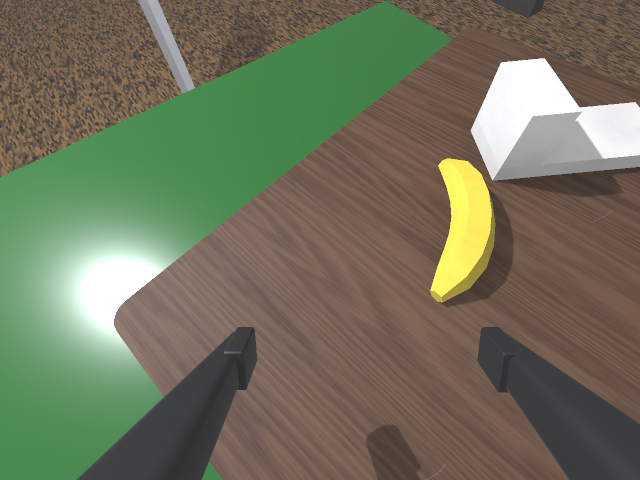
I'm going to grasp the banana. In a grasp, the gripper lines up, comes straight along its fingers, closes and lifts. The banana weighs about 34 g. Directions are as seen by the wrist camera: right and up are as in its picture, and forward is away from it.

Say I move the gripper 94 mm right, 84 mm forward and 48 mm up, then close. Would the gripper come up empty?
No

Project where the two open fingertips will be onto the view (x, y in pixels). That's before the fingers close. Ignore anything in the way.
[433, 223] and [566, 221]
